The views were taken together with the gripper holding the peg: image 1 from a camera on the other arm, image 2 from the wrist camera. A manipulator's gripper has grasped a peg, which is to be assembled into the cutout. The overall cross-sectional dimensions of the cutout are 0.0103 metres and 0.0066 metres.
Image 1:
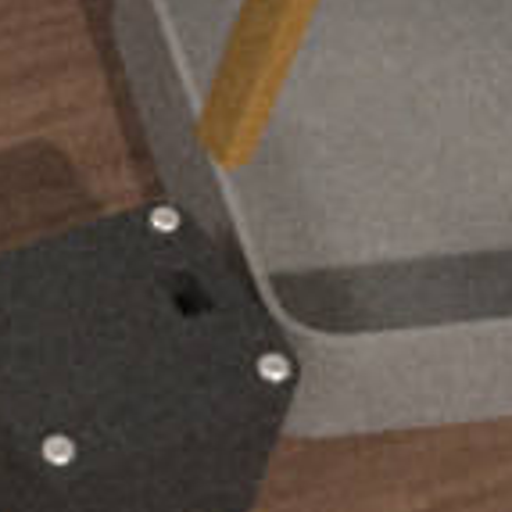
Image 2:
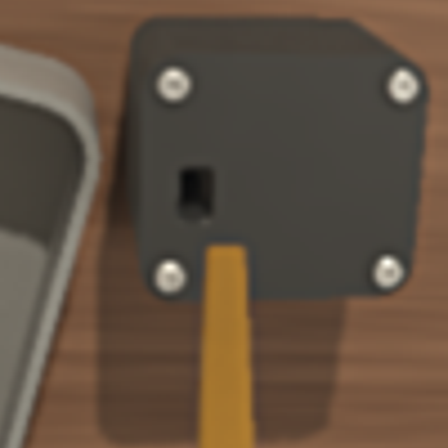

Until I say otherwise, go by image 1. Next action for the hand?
Swing the peg's tail end 6° to the left and 5° nearer to the camera, pivoting on its tip. Then push it straight in.
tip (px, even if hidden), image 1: [220, 149]
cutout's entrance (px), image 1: [186, 291]
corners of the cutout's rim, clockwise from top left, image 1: [156, 276], [187, 265], [217, 306], [185, 318]
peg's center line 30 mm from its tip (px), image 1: [277, 8]
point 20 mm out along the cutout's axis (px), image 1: [204, 221]
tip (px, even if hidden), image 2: [225, 275]
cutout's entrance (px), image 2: [196, 194]
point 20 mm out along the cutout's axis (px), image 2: [209, 232]
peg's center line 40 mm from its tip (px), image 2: [225, 402]
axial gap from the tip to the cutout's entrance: 39 mm
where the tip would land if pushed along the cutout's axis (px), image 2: [197, 194]
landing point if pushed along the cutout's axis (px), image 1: [186, 292]

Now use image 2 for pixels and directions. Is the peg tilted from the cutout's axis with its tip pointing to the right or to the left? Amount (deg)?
right, 7°

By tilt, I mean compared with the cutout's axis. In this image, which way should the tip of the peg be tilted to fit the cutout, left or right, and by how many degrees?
Left, 7 degrees
